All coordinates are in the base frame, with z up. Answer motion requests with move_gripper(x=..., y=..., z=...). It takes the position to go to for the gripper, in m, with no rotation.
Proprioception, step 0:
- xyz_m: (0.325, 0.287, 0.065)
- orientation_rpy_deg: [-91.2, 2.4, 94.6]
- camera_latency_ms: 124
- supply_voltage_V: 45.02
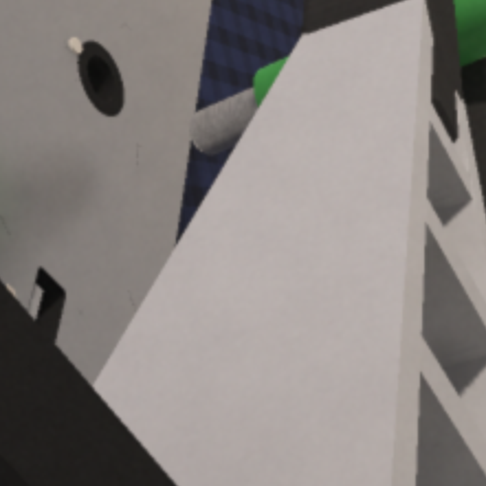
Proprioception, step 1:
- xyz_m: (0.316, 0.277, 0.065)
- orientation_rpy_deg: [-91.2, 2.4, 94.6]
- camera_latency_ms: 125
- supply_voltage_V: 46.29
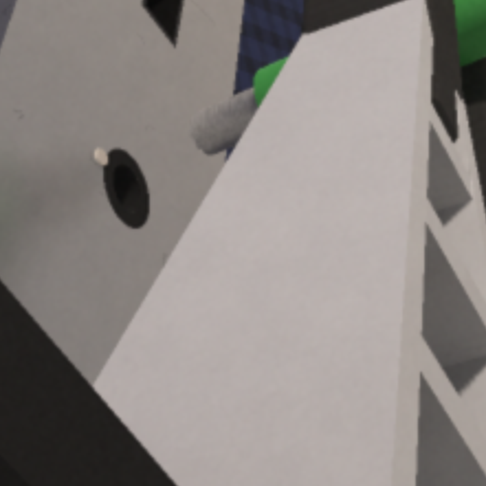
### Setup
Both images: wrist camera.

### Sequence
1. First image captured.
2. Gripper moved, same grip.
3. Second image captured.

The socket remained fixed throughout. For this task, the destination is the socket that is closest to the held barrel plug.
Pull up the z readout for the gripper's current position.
0.065

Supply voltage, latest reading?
46.29 V

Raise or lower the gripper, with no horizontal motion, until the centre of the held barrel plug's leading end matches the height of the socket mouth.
move_gripper(x=0.316, y=0.277, z=0.056)
